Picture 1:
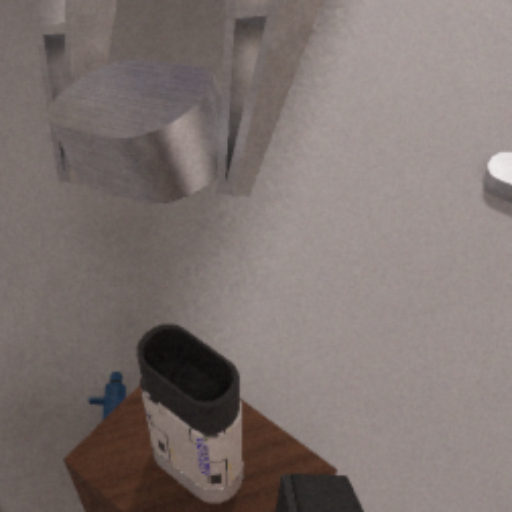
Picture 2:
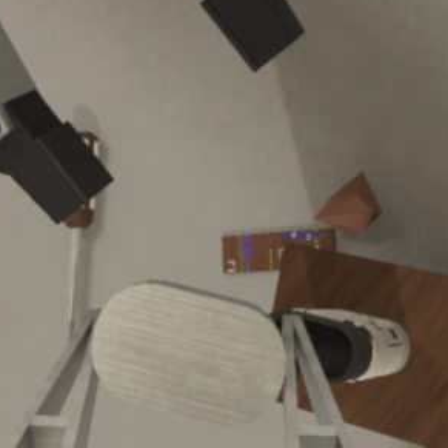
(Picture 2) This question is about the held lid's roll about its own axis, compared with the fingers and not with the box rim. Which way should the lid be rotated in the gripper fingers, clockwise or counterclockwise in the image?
Counterclockwise
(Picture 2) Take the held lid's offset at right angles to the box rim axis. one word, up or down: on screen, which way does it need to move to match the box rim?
down
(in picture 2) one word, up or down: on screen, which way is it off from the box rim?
up
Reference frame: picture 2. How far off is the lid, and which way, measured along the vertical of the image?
2 mm toward the top
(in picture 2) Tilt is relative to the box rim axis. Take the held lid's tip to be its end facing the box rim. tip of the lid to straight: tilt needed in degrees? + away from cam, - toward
-21°
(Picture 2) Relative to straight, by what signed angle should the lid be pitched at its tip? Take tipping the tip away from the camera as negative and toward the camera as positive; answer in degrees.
+21°
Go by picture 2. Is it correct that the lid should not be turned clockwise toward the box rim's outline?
Yes
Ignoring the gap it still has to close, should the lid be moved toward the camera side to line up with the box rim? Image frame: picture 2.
No
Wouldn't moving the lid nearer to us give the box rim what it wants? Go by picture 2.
No
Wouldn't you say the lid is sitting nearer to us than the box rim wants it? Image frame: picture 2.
Yes
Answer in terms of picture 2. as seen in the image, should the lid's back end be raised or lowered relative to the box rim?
it should be raised.
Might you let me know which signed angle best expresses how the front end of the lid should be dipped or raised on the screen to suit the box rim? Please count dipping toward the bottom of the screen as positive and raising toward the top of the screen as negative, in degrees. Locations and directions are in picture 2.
+7°
